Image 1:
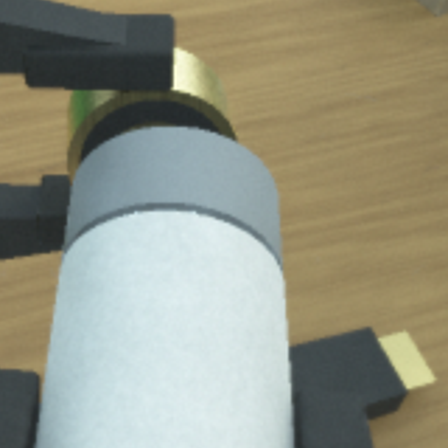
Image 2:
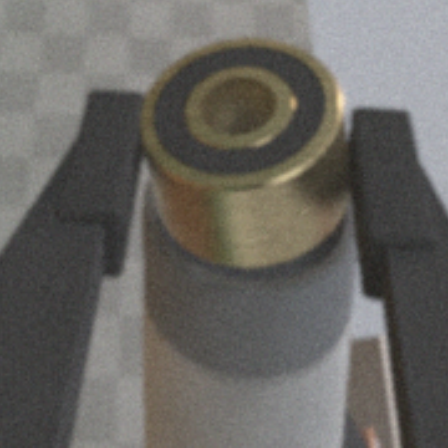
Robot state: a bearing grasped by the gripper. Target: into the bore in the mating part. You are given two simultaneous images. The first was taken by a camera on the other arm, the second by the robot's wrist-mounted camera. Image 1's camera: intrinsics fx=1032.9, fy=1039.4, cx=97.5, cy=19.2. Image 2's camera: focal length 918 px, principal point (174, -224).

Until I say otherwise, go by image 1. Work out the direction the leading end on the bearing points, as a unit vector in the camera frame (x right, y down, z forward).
[0.02, 0.48, -0.88]
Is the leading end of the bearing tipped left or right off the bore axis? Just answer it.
Right
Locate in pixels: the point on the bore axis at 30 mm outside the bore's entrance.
(180, 25)
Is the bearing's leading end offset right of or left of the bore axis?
Left
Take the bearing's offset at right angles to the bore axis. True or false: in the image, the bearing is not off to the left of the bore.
False
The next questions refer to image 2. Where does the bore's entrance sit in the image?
(250, 201)
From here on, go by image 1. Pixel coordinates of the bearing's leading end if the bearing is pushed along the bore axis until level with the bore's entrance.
(151, 196)
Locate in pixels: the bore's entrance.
(174, 198)
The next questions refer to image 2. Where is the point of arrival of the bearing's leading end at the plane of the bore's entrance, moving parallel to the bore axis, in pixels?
(250, 219)
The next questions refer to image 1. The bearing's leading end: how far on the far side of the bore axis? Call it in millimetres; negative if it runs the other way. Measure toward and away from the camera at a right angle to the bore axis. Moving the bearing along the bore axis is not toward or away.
-0.1
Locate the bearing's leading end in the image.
(153, 161)
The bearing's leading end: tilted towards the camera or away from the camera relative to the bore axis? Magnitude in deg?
10° towards
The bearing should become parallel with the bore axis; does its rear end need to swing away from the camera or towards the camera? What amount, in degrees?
10° towards
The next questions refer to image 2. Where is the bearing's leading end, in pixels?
(252, 178)
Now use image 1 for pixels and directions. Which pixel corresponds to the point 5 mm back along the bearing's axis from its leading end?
(150, 136)
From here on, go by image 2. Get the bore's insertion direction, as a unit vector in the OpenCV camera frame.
[0.00, 0.95, 0.31]
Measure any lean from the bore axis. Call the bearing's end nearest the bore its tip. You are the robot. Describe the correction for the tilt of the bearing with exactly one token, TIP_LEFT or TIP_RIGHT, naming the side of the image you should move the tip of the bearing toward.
TIP_LEFT
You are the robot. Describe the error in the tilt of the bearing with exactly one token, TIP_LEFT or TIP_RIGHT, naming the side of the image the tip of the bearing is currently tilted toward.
TIP_RIGHT
